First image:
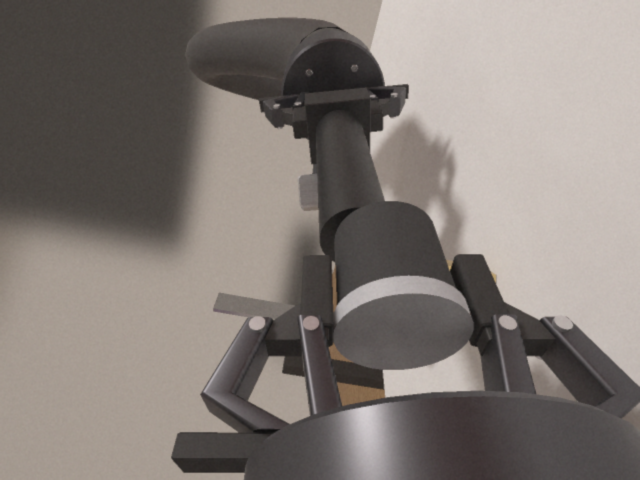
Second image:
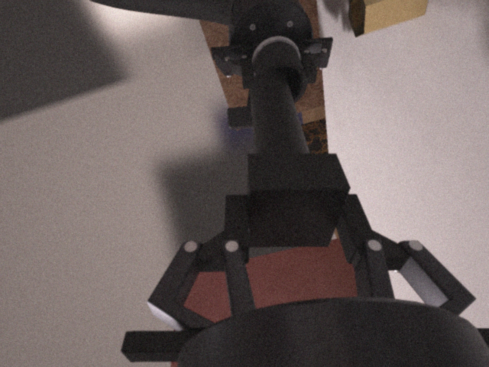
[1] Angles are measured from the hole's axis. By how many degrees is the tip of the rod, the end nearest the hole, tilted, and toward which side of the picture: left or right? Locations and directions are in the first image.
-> 2° to the right
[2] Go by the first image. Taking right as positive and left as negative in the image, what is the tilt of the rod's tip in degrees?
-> 2°
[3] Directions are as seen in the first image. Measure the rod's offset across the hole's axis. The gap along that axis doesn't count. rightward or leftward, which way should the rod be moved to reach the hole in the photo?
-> rightward
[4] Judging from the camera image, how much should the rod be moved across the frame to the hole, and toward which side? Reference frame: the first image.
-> 10.3 mm toward the right
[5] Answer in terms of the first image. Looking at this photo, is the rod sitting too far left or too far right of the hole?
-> It's sitting too far left.
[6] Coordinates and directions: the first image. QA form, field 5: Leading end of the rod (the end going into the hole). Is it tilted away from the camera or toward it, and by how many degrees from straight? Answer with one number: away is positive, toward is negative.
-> -5°
